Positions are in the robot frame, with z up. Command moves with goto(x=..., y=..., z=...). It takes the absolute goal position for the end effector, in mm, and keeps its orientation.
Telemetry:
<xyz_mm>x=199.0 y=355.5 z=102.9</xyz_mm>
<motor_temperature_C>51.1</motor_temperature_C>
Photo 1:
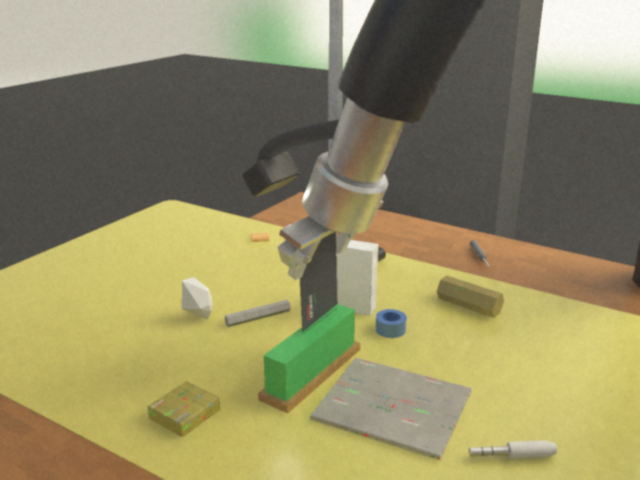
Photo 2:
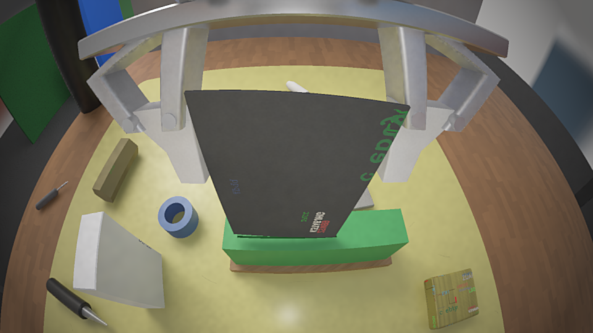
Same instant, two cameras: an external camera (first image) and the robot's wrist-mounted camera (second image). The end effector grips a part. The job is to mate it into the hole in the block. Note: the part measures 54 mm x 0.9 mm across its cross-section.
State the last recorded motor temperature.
51.1 C
